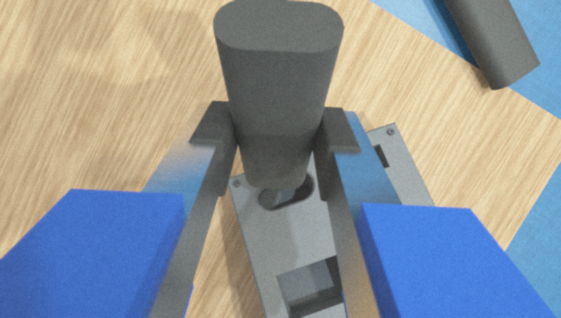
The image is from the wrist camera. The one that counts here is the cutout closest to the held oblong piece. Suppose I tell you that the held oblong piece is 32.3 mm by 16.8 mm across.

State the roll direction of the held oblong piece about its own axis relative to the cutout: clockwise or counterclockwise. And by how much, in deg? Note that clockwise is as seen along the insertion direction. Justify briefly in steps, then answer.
Across its leading end, its midline runs from (245,172) to (304,175)
Matched to the cutout, that would run from (246,182) to (303,165)
So it's rolled about 20° clockwise
Answer: 20 deg clockwise
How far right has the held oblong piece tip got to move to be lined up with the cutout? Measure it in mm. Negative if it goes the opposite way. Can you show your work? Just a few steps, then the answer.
Leading end at (275,174), cutout at (284,189)
Gap along the axis ≈ 11.8 mm
Pushed straight in, it lands at (276,179)
Its miss has a component of 7.7 px left
Scale that way ≈ 1.77 px/mm
Offset = 7.7 / 1.77 = 4.4 mm
Answer: 4.4
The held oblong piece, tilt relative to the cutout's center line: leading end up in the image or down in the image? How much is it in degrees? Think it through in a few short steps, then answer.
Leading end at (275,174)
50 mm back along its center line: (276,127)
If it were straight, that would be at (264,141)
The difference has a component of 13.7 px up in the image
At about 2.41 px/mm, that's 13.7 / 2.41 = 5.7 mm
Its back end leans asin(5.7 / 50) = 7° that way, so its leading end points down in the image
Answer: 7 deg down
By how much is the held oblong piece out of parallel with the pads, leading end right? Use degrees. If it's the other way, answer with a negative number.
1
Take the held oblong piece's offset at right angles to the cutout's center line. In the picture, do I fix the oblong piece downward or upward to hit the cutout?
Fix it downward in the picture.
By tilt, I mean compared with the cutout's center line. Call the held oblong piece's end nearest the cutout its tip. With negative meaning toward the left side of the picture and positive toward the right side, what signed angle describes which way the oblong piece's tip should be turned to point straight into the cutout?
+5°
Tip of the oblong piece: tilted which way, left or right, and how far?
5° to the left
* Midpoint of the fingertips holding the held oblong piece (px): (276,128)
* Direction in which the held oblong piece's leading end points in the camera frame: [-0.02, 0.40, 0.91]
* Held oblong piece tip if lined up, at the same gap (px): (283,184)
